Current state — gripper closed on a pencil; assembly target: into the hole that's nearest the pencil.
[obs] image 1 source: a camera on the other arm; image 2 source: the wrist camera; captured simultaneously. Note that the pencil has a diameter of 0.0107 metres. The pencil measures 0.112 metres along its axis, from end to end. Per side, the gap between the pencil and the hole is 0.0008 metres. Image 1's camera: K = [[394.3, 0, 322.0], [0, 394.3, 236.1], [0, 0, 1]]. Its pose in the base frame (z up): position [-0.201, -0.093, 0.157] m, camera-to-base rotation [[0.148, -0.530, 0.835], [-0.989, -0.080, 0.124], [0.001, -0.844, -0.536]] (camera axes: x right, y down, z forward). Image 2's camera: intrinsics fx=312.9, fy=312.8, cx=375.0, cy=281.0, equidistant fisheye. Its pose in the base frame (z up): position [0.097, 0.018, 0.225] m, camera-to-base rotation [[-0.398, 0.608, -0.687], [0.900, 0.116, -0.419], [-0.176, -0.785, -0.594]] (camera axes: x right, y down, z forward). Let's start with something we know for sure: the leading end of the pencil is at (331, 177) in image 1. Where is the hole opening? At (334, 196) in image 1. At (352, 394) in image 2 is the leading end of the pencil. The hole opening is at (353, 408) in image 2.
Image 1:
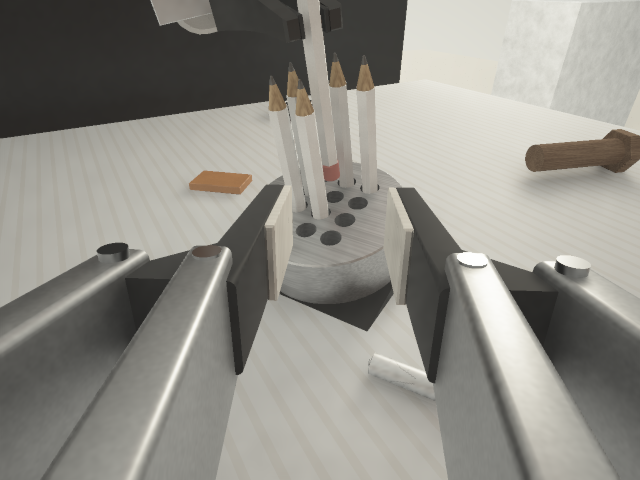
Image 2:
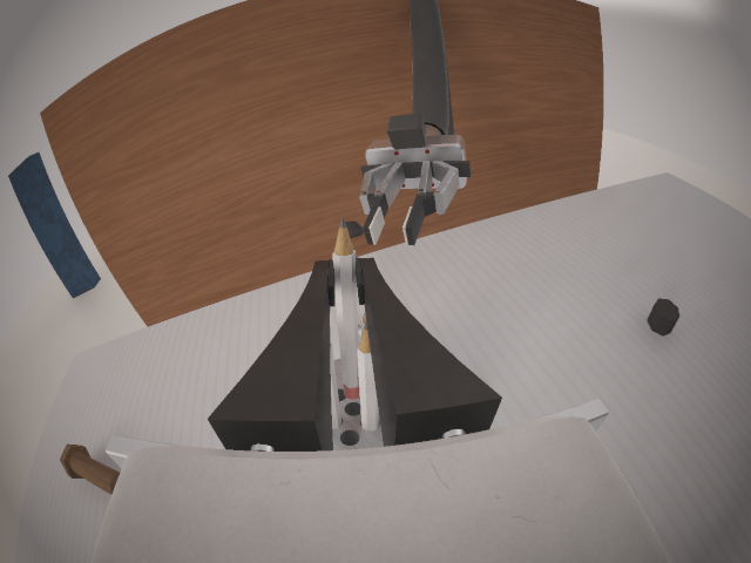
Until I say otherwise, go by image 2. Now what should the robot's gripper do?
It's lined up and straight, so guide it straight in.
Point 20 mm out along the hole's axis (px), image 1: (330, 170)
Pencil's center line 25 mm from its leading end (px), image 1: (326, 140)
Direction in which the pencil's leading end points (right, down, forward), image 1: [0.12, 0.71, 0.69]
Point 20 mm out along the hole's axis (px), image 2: (351, 389)
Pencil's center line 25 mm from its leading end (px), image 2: (350, 365)
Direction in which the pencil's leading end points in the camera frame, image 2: [0.00, 0.88, 0.47]
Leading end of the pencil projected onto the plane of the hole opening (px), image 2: (353, 408)
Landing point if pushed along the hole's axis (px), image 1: (333, 196)
